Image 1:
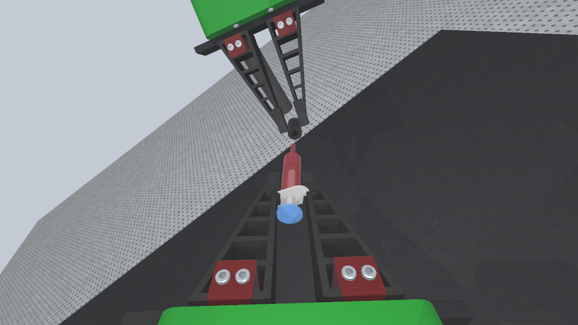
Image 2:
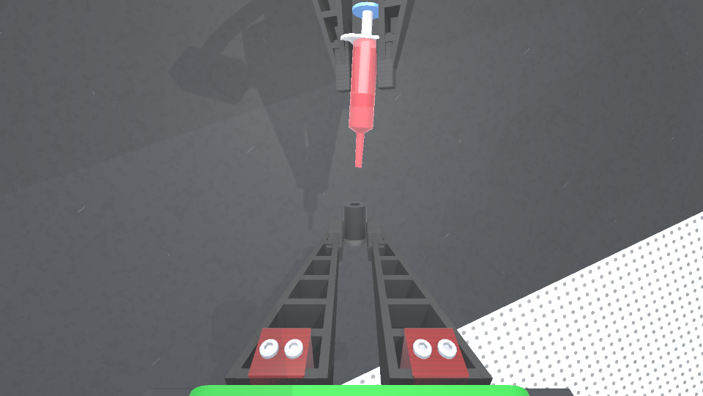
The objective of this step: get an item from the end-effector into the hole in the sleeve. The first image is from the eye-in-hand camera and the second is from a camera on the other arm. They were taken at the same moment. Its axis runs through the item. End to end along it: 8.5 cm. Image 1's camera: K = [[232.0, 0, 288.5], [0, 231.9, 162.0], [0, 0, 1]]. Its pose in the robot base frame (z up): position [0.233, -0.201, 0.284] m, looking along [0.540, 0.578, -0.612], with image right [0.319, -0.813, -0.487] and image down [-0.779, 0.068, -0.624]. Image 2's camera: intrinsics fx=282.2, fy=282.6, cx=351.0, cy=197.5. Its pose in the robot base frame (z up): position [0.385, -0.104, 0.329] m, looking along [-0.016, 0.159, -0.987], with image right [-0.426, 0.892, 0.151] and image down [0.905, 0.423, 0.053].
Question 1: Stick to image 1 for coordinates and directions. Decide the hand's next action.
Tilt the item's rear end 2° right and 3° to the near side, pivoting on its tip. Move the item 1.8 mm right and 0.9 mm to the near side. Then push it straight in.
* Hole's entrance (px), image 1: (294, 133)
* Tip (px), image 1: (293, 144)
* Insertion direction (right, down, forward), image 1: [0.01, -0.53, 0.85]
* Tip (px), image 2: (358, 167)
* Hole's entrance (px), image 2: (354, 204)
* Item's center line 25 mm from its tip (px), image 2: (360, 124)
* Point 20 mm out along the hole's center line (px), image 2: (355, 172)
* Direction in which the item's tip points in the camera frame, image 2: [-0.06, 0.98, 0.20]
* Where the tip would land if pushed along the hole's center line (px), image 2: (358, 204)
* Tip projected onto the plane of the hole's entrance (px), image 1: (293, 134)
